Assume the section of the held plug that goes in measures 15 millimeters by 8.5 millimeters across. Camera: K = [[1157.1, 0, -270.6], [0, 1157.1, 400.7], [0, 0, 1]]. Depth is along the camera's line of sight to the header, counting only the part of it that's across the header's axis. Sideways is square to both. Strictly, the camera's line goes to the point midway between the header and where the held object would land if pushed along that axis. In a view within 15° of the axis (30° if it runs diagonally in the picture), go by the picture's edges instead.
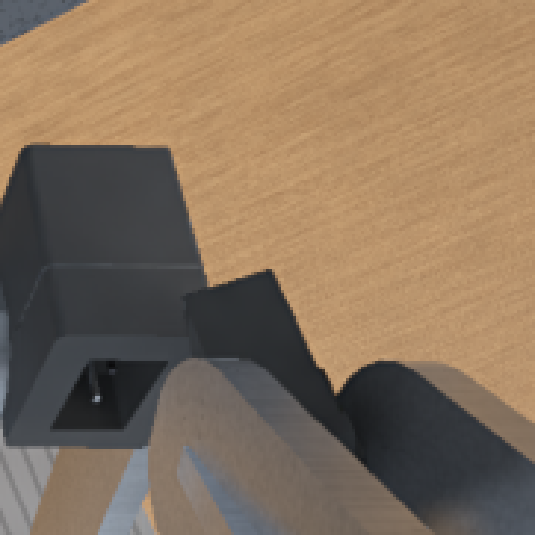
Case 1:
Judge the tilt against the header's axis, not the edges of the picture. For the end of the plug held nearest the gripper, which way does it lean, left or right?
right

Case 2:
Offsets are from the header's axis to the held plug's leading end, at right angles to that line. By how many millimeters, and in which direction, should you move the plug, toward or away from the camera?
11.1 mm away from the camera

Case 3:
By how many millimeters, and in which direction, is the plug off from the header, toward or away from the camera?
11.1 mm toward the camera

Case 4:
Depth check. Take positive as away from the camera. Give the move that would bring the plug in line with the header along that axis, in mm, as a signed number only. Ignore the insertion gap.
+11.1

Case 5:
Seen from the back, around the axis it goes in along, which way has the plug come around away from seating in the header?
Counterclockwise

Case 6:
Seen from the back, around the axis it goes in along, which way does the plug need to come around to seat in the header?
Clockwise

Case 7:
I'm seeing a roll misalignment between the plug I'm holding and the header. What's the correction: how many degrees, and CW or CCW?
25° CW

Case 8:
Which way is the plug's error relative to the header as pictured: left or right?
Right

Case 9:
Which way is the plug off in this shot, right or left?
It's off to the right.

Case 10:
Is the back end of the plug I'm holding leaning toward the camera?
Yes.

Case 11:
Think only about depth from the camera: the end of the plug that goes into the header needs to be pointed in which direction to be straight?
Toward the camera

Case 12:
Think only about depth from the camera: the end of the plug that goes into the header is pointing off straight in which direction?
Away from the camera

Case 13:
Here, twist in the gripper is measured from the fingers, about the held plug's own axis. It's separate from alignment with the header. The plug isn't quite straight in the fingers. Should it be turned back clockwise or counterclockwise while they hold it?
It should be turned back clockwise, 25 degrees.
